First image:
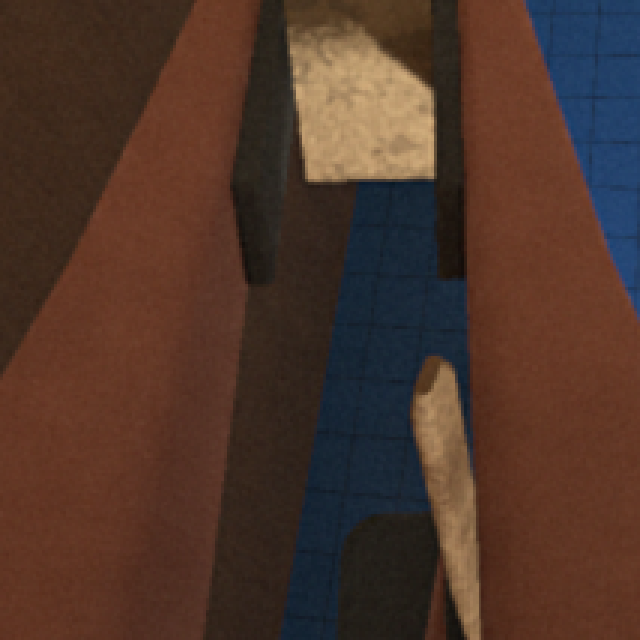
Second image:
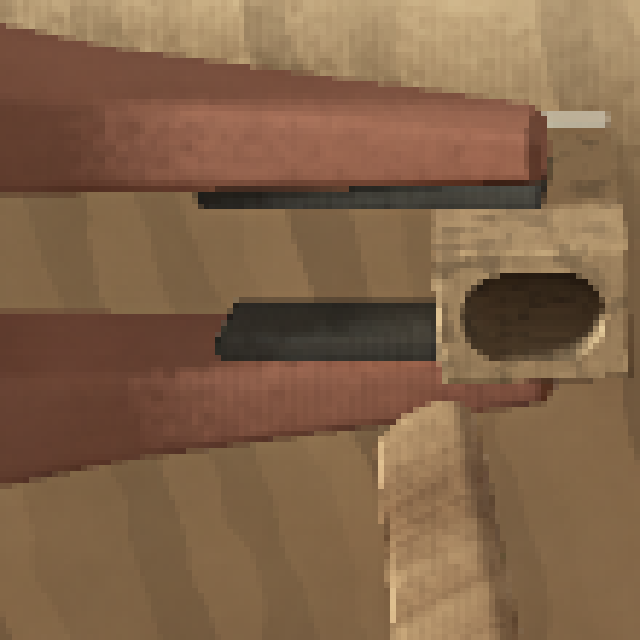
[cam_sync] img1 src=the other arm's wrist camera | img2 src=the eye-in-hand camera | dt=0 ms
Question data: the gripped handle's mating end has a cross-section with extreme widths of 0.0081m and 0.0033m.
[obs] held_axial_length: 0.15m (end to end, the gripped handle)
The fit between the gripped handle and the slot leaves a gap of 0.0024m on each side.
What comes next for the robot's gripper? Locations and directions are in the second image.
Tilt the gripped handle's back end 4° left and 4° to the far side, pivoting on its leading end. Turn it 22° clockwise, as seen from its back end. Move the gripped handle 9.1 mm right and 4.0 mm to the far side. Then slide it straight in.

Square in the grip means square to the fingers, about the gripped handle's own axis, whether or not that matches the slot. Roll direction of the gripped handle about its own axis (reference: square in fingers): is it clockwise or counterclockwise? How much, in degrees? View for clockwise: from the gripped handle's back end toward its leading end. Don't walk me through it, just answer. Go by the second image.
22° counterclockwise
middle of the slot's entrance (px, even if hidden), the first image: [374, 115]
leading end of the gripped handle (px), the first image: [428, 374]
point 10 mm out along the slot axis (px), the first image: [379, 179]
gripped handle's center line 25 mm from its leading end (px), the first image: [448, 473]
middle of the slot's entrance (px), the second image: [533, 318]
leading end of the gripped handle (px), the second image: [424, 420]
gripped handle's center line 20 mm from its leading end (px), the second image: [437, 512]
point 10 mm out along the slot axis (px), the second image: [536, 360]
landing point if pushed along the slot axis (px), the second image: [430, 272]
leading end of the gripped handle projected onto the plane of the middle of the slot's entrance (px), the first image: [419, 183]

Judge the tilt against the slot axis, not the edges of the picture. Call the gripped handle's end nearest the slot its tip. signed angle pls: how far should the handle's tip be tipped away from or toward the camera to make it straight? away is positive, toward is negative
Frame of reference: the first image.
+4°

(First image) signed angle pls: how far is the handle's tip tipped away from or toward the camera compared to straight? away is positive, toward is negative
-4°
